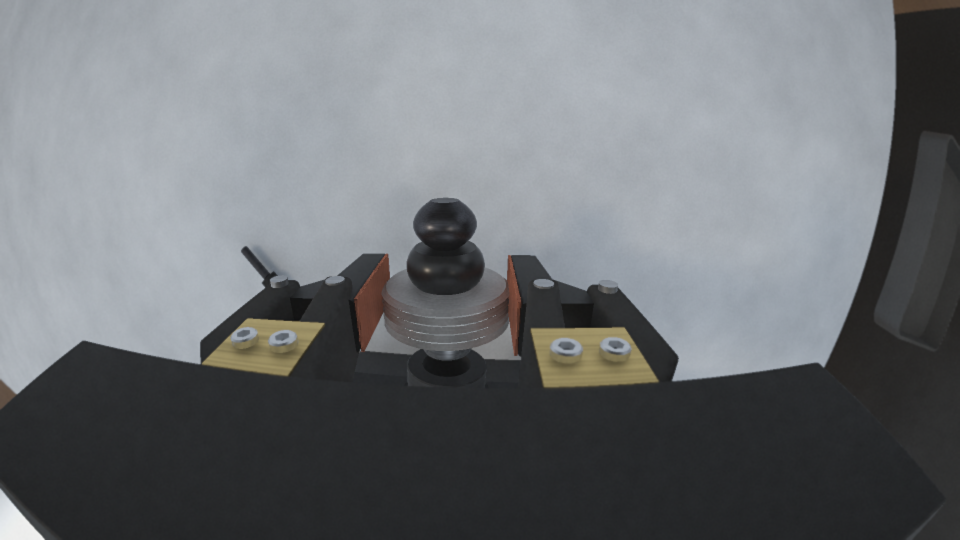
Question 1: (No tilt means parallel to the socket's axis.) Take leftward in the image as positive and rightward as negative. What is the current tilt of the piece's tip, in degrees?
-2°

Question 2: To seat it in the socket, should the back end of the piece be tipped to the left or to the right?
right

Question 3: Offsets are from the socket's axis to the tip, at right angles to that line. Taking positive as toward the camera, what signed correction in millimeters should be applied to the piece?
-3.3 mm

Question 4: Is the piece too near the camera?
Yes

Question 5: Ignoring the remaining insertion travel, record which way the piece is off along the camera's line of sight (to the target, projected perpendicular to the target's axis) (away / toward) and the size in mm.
Toward, 3.3 mm

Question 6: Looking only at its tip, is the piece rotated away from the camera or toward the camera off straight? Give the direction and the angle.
Away from the camera, 2°

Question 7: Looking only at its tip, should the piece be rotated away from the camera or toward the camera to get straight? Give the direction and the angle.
Toward the camera, 2°

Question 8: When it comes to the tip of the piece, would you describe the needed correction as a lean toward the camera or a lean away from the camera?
Toward
